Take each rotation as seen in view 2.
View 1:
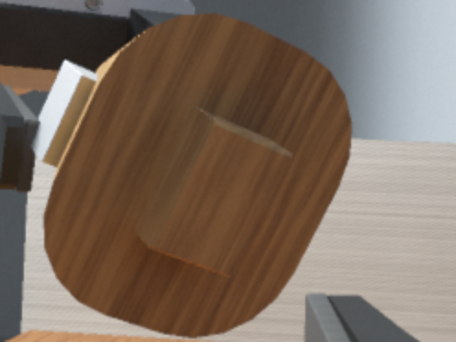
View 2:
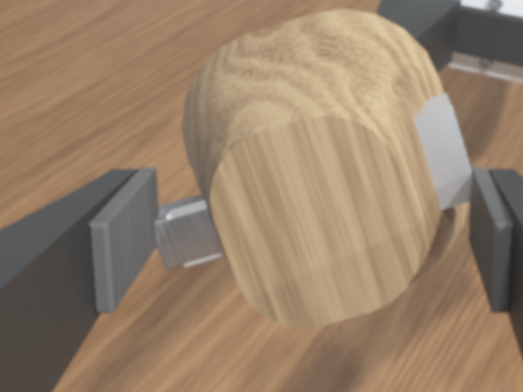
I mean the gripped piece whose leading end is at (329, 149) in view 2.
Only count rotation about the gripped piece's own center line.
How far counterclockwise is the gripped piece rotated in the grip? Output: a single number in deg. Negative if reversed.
17
